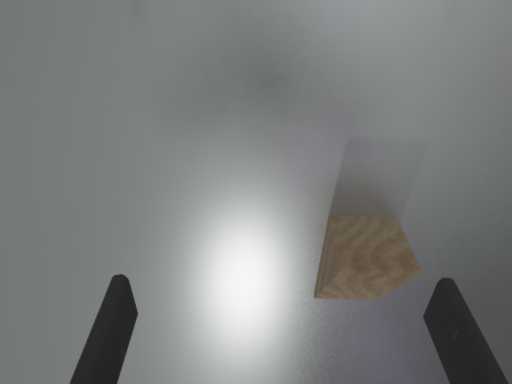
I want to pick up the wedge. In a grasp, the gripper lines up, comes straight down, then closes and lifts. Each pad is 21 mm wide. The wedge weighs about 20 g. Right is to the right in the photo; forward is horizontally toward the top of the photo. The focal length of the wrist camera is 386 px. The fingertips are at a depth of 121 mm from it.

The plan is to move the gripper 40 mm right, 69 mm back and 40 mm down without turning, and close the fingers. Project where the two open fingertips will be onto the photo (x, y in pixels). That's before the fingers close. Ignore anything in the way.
(261, 320) and (444, 322)

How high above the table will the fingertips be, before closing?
20 mm

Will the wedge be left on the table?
Yes.

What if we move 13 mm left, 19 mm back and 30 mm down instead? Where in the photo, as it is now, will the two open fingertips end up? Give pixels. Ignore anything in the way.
(129, 264) and (356, 266)

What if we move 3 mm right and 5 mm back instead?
(147, 303) and (434, 306)

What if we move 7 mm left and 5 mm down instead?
(118, 280) and (401, 283)
